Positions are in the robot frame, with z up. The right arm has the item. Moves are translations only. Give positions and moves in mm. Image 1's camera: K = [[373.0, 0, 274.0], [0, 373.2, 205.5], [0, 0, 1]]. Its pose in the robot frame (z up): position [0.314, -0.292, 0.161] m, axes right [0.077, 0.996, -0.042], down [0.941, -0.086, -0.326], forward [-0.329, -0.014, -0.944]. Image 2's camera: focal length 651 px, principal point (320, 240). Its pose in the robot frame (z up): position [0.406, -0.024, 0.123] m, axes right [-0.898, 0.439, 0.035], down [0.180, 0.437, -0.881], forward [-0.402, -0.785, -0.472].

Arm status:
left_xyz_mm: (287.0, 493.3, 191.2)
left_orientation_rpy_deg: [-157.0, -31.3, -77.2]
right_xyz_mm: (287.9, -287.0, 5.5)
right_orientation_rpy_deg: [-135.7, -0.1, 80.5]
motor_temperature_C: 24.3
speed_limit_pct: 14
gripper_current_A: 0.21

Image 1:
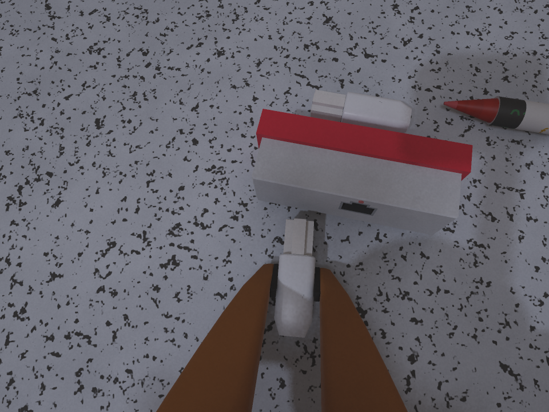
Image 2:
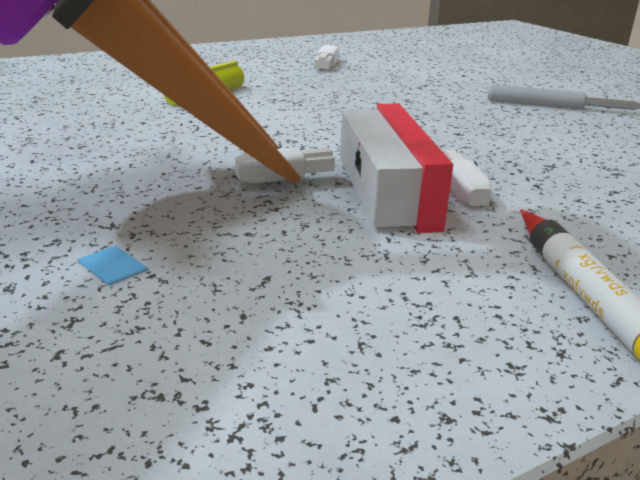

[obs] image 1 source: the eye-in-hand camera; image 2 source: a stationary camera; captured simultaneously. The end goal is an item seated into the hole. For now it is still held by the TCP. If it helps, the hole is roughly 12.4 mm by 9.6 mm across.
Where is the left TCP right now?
(287.0, 493.3, 191.2)
